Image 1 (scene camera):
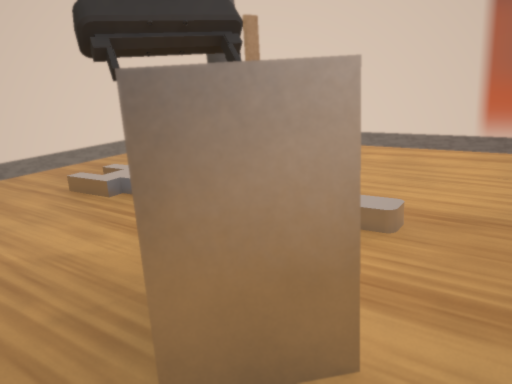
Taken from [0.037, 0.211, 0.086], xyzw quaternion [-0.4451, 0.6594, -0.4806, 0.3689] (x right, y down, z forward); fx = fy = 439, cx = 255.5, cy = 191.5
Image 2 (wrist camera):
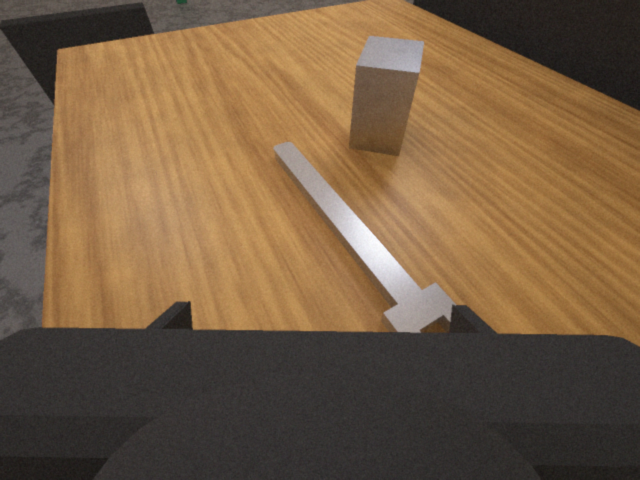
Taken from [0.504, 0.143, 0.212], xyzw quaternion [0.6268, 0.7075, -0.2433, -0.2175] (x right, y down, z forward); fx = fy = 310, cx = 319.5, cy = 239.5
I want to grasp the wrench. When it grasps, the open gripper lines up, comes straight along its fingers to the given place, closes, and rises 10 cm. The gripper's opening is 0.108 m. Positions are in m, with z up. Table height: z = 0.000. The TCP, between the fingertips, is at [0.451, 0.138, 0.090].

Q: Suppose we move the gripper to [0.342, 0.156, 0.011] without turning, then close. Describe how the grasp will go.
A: It slips out of the fingers as they lift.

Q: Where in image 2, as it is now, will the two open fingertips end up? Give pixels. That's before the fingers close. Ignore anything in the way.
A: [292, 236] and [423, 238]
